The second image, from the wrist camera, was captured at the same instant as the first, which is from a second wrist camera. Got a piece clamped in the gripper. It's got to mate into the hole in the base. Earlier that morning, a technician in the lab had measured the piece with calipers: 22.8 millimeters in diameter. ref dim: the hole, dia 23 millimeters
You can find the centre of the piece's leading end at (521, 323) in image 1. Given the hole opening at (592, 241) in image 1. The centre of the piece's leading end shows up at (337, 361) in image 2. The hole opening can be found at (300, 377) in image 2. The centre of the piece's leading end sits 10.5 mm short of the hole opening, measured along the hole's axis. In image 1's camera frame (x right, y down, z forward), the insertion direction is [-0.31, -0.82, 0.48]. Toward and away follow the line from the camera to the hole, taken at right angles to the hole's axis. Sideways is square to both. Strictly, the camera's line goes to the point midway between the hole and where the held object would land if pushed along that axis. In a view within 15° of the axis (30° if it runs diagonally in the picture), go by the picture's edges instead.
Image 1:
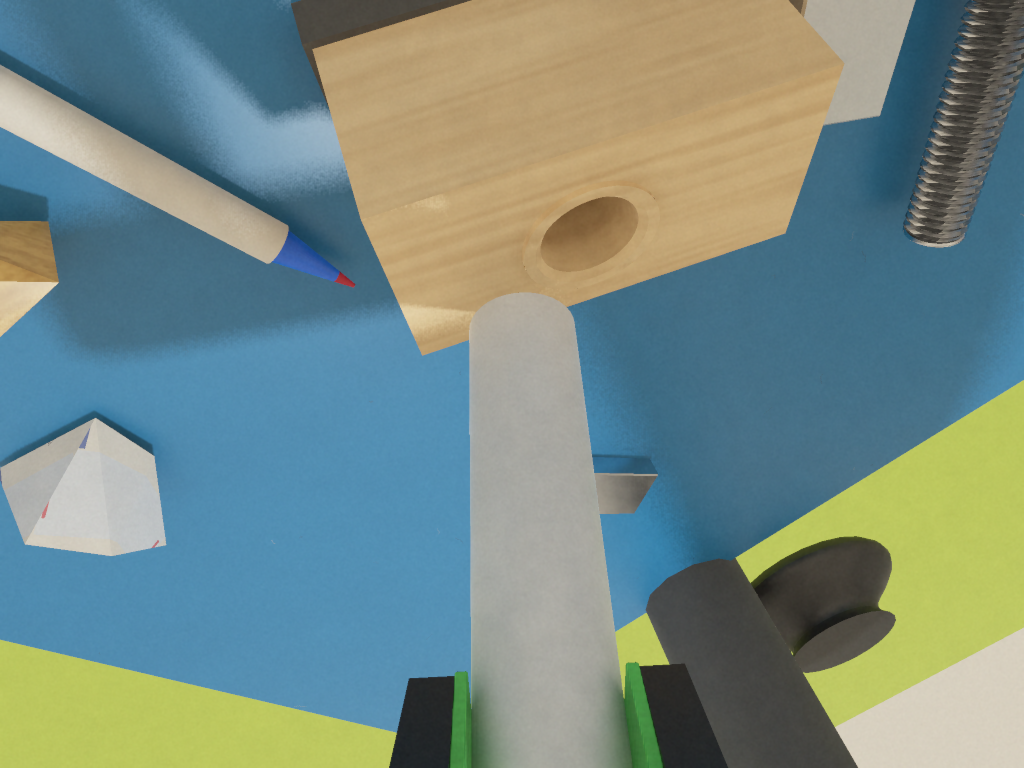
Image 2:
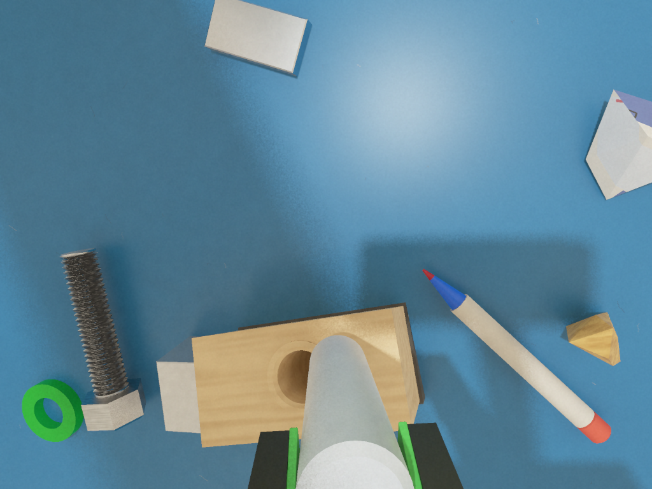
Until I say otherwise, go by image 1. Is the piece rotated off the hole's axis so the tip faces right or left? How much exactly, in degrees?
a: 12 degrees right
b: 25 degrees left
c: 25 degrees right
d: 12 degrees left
a
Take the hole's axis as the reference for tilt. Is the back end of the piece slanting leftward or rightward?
It slants leftward.
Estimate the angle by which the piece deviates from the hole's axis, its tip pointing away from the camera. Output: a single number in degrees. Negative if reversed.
12
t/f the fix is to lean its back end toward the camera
false
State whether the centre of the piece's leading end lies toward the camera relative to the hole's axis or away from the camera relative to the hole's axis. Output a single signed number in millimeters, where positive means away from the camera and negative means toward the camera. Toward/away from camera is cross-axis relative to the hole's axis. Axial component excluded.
2
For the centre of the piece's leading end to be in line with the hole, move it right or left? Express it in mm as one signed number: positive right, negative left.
21
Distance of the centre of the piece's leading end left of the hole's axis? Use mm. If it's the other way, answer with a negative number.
21
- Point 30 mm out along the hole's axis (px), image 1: (647, 351)
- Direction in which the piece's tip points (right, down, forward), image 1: [-0.05, -0.79, 0.61]
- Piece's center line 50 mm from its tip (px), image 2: (343, 407)
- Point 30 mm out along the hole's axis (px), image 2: (274, 391)
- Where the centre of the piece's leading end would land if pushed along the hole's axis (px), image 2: (343, 358)
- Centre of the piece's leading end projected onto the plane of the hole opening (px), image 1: (506, 286)
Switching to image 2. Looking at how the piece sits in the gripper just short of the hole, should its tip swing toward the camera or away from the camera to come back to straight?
Its tip should swing 10° toward the camera.
